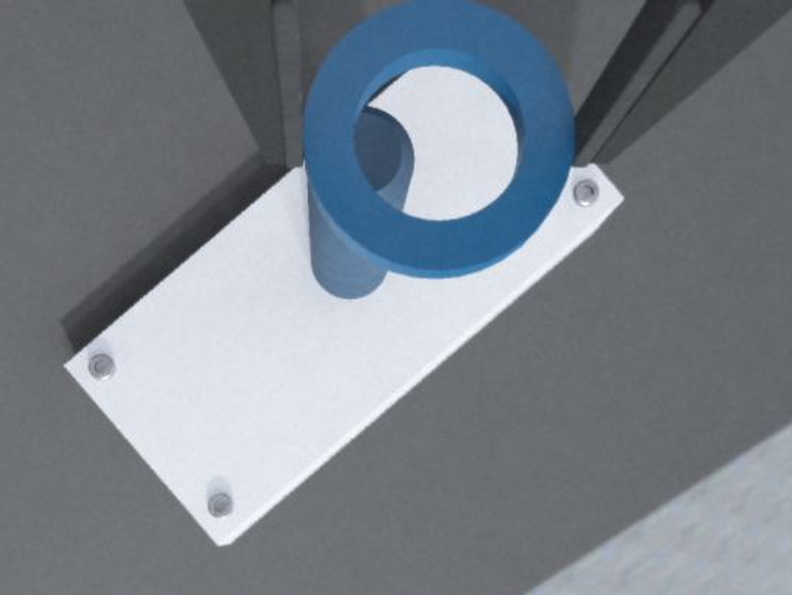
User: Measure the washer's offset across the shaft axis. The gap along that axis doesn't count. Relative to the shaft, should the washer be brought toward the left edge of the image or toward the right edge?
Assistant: It should be brought toward the left edge.

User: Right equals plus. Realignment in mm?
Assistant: -9 mm

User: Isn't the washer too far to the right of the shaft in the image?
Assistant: Yes

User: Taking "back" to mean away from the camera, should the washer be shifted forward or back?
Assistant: back

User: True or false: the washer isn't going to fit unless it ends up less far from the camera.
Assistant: False

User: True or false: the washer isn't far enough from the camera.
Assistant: True
